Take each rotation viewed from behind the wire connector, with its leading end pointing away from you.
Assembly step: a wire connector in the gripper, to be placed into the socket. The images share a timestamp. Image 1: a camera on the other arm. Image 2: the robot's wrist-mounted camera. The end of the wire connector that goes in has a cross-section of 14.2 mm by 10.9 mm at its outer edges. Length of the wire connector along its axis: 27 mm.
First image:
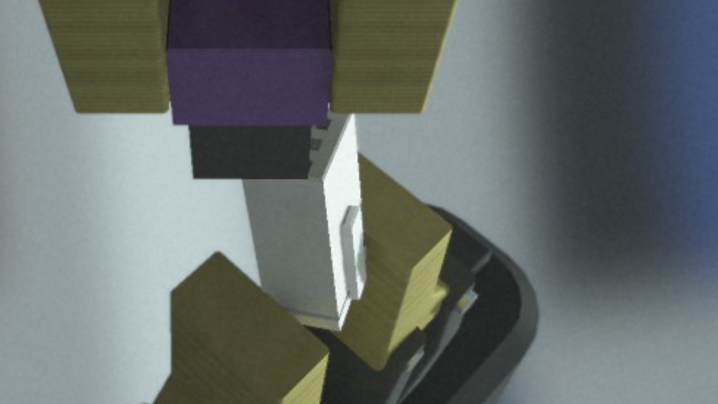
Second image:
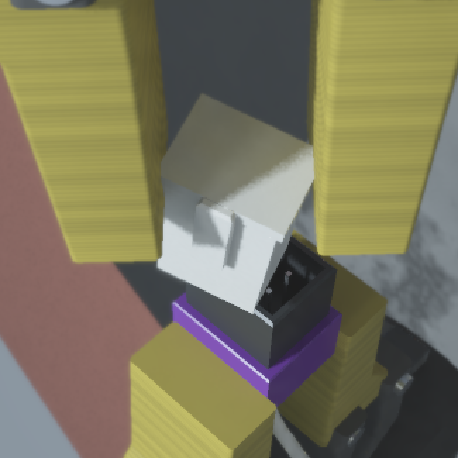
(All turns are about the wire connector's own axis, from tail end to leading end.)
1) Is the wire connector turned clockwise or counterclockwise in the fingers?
clockwise
